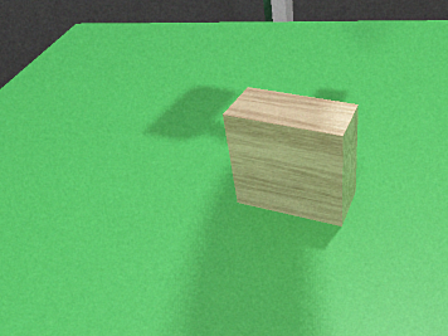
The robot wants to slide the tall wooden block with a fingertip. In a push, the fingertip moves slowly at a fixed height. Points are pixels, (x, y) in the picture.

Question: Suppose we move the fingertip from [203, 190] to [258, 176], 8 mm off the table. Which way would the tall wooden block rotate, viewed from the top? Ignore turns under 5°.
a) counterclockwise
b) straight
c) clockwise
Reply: c
